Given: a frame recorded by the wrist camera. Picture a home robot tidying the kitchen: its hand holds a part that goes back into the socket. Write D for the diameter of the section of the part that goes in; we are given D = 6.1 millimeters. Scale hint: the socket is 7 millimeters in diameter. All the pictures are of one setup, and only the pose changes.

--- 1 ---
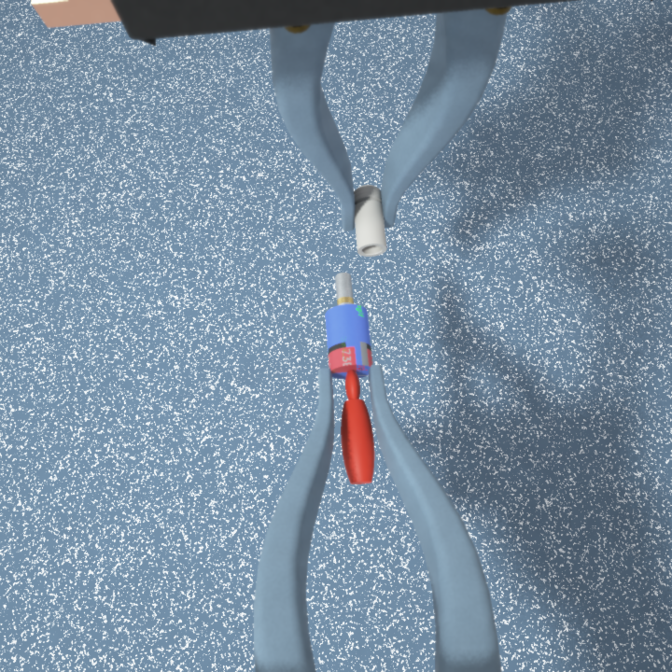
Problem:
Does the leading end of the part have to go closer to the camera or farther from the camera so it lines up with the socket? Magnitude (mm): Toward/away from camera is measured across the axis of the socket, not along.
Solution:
15 mm closer

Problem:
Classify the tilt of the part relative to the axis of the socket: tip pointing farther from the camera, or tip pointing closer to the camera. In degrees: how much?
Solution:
7° farther

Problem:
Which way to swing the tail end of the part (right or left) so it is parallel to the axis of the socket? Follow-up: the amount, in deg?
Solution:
1° left
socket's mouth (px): (372, 250)
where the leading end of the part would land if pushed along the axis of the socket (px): (342, 269)
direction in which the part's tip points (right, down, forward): [-0.06, -0.92, 0.40]

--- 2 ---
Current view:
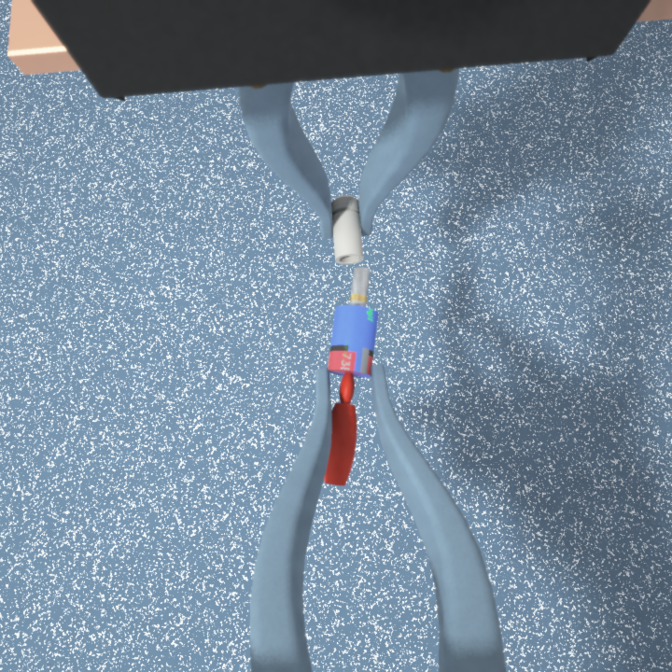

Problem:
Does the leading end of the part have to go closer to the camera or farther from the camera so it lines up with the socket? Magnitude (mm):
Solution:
2 mm closer

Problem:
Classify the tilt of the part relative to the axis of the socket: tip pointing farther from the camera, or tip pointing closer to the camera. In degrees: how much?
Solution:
0°

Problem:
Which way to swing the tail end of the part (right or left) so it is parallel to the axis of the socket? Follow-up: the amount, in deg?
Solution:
11° right
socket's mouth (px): (349, 259)
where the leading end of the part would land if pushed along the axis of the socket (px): (361, 260)
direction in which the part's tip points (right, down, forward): [0.14, -0.97, 0.21]

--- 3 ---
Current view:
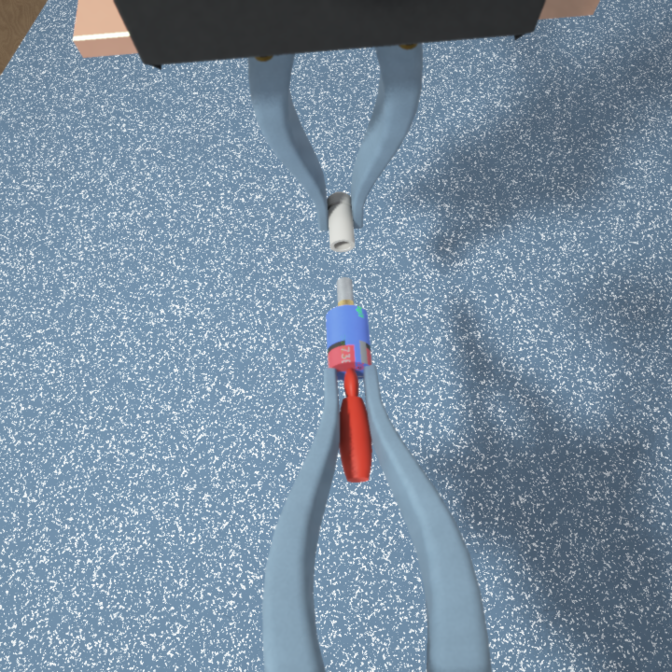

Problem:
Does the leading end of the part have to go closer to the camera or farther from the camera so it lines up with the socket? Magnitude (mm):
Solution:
6 mm farther

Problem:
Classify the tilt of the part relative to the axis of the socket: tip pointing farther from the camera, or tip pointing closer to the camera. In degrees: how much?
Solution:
10° farther

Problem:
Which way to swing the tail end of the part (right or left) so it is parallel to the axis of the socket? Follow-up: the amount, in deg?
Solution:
0°
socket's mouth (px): (342, 246)
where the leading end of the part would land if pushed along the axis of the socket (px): (341, 238)
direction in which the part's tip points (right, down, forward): [-0.04, -0.87, 0.49]

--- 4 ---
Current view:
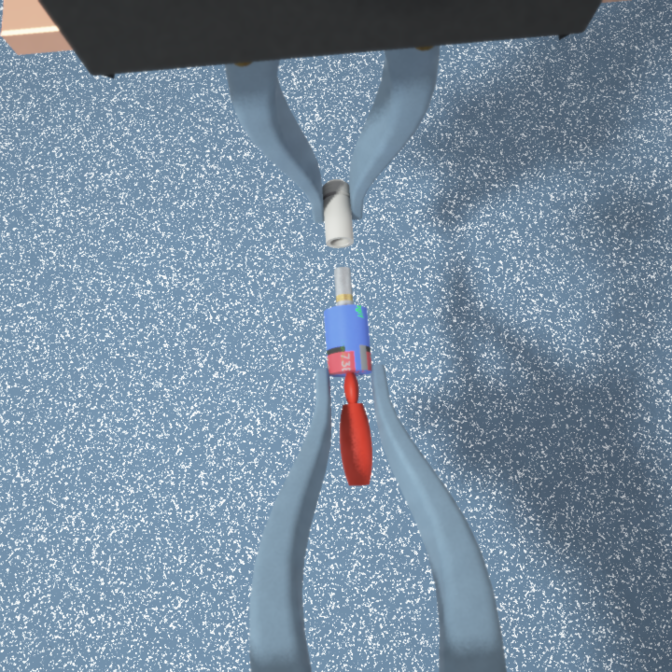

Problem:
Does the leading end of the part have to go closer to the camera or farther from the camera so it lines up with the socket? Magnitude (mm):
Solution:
0 mm

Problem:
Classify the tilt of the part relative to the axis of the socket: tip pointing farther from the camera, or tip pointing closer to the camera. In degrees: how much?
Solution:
0°

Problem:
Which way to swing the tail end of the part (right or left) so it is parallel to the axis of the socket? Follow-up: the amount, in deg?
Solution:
0°
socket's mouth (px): (339, 242)
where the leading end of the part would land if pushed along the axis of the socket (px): (340, 242)
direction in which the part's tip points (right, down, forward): [-0.07, -0.97, 0.23]

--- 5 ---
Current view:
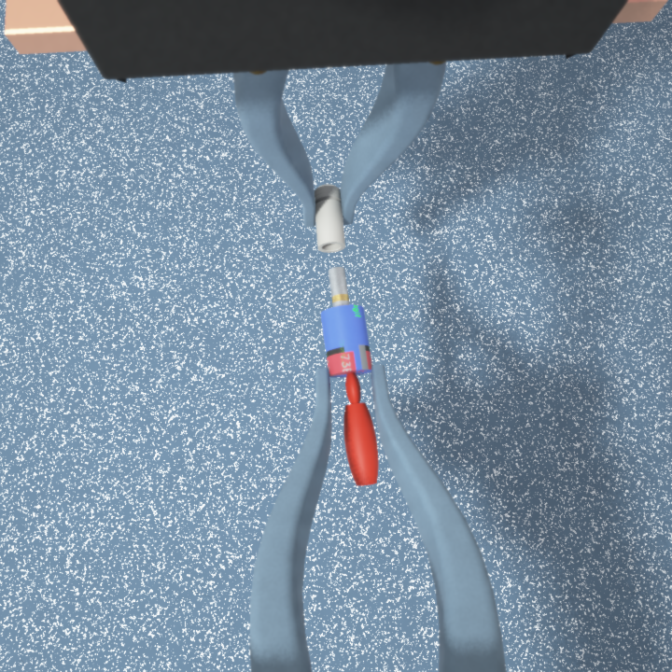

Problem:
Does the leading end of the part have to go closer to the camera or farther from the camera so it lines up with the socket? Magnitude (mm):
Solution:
2 mm farther

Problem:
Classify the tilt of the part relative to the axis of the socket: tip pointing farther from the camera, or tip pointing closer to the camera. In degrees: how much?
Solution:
0°

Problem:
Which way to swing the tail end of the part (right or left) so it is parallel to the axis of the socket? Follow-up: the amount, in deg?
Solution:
3° left
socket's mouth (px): (331, 247)
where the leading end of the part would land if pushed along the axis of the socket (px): (334, 245)
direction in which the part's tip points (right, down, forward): [-0.13, -0.97, 0.21]

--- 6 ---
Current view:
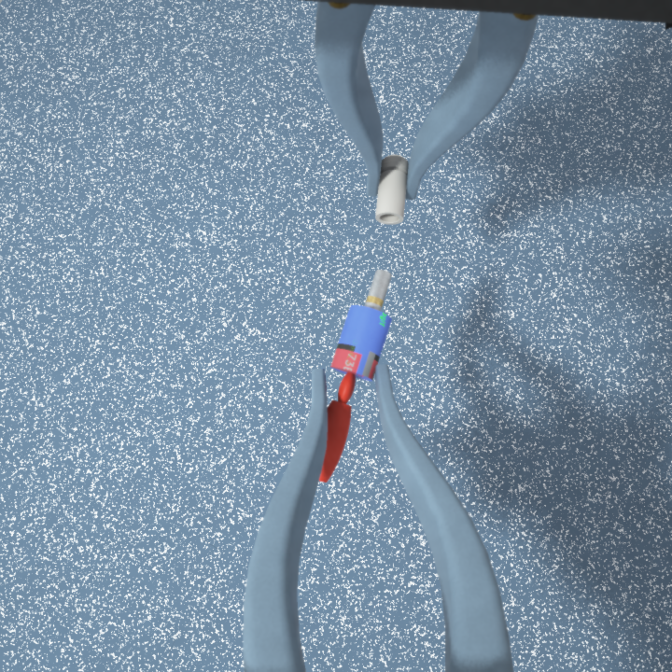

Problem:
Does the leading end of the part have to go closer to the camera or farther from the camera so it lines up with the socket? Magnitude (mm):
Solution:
0 mm

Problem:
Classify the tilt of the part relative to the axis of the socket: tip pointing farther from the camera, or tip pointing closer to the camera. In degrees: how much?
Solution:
0°

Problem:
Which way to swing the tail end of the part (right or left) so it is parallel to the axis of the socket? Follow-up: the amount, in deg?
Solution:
12° right
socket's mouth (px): (389, 218)
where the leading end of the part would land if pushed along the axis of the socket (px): (389, 219)
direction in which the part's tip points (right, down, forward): [0.32, -0.93, 0.17]

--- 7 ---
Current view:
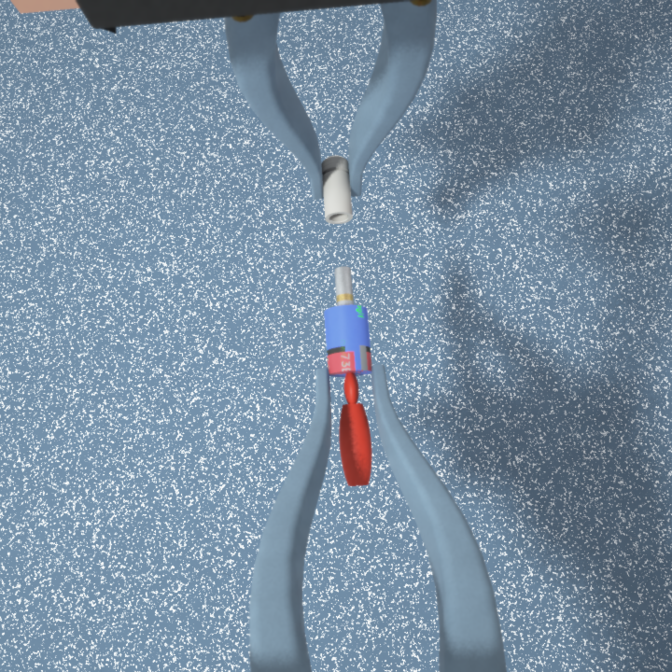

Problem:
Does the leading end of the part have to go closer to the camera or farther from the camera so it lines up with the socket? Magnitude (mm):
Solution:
0 mm

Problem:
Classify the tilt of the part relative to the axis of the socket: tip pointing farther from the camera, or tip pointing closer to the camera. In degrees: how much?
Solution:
0°

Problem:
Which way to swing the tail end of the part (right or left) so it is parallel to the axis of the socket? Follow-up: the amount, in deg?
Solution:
0°
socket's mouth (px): (338, 218)
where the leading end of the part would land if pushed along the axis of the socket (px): (338, 218)
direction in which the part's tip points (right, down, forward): [-0.06, -0.97, 0.22]

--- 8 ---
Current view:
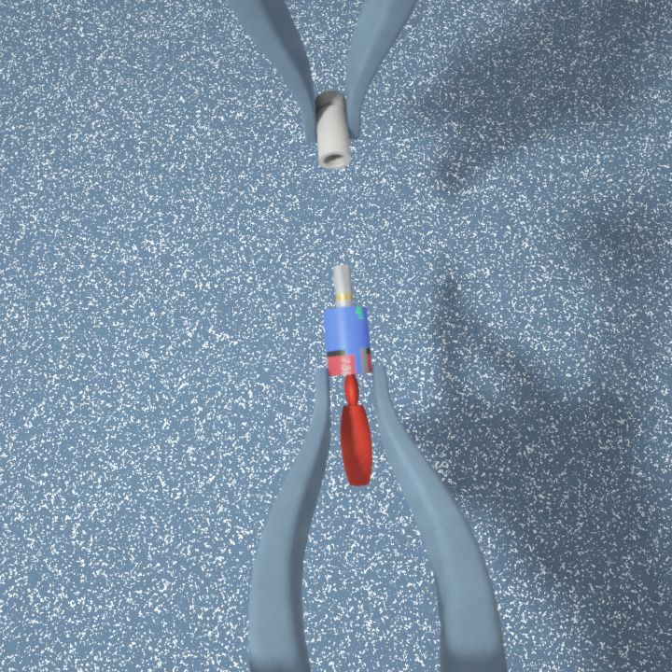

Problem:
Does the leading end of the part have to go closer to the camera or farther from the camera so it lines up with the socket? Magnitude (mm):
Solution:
21 mm closer

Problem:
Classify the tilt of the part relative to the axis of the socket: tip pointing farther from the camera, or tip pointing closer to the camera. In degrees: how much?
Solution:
7° closer

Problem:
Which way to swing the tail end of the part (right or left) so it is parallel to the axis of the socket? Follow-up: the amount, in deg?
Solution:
1° left
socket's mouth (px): (334, 160)
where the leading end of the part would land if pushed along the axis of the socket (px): (336, 192)
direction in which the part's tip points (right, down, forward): [-0.08, -0.99, 0.09]
